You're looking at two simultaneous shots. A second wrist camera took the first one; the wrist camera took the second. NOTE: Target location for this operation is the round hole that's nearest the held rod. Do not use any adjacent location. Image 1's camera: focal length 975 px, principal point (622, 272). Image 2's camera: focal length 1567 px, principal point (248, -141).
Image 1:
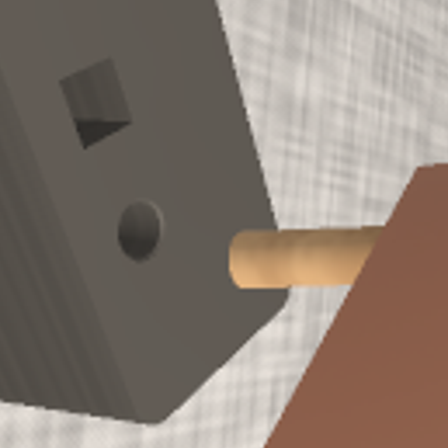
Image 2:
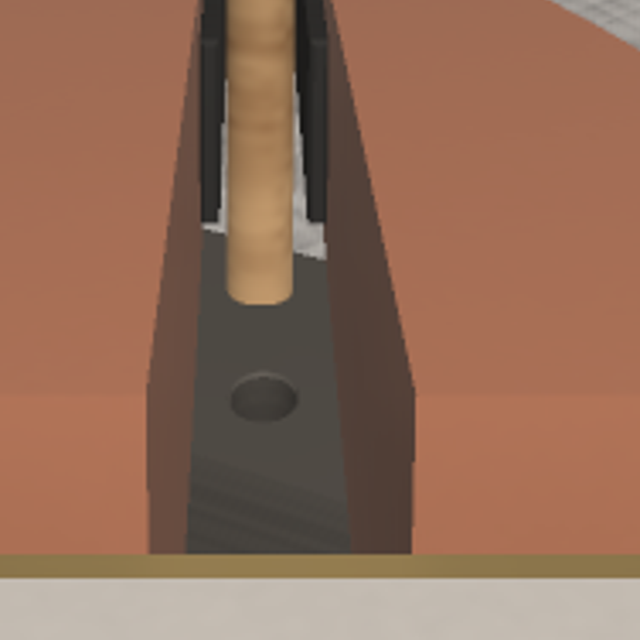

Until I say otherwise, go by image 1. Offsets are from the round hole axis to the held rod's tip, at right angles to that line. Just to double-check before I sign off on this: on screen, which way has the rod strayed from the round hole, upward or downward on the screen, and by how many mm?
Downward, 2.1 mm
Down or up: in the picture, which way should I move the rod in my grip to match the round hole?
up
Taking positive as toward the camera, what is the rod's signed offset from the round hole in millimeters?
+1.5 mm
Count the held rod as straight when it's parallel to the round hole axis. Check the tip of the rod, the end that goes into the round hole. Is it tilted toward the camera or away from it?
Toward the camera
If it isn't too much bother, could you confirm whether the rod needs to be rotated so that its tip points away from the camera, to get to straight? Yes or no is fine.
Yes
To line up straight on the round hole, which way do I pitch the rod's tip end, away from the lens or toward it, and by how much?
Away from the lens, 6°
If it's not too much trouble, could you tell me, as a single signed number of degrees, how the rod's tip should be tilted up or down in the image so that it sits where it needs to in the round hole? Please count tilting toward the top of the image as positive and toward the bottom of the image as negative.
+7°
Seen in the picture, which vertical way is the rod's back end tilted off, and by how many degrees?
Up, 7°
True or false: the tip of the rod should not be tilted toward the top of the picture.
False
